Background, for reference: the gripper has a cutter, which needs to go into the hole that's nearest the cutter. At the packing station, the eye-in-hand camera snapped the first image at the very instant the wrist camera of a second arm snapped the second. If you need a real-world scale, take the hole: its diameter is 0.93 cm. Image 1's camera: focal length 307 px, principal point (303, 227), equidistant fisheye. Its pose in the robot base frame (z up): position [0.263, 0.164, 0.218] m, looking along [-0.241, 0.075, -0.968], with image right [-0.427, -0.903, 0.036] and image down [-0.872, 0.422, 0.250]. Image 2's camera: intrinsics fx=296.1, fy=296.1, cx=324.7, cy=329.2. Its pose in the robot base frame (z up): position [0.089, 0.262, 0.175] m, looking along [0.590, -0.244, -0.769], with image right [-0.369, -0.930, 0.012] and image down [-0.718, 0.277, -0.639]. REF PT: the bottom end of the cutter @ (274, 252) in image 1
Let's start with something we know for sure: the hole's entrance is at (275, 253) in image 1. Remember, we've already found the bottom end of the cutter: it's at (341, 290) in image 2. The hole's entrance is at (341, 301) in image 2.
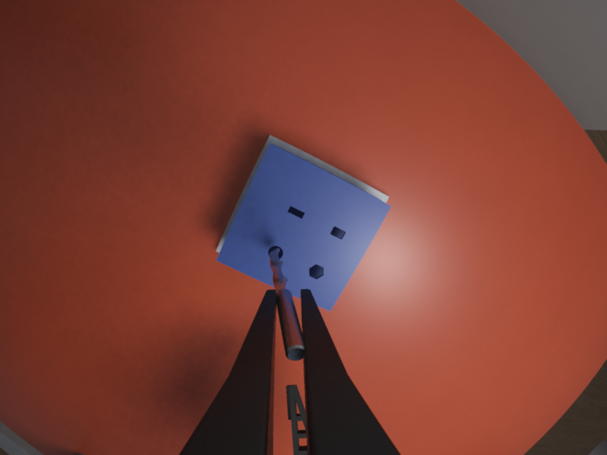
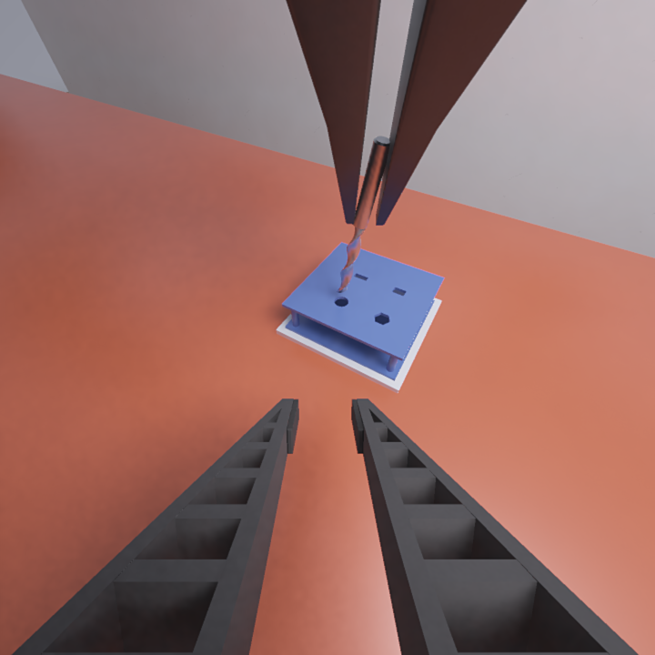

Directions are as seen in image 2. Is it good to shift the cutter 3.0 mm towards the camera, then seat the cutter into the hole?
No. Swing the cutter's rear end 8 degrees left and 5 degrees away from the camera, pivoting on its leading end. Then make that move, and push it straight in.
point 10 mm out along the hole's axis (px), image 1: (274, 258)
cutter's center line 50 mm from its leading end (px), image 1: (283, 297)
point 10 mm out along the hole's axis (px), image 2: (342, 290)
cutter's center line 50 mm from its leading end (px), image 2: (360, 222)
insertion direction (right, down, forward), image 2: [-0.01, 0.64, 0.77]
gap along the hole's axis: 7.1 mm
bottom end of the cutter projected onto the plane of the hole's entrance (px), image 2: (341, 298)
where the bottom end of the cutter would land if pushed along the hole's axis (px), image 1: (275, 248)
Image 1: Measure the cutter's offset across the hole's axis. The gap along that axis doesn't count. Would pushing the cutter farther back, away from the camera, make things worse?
No
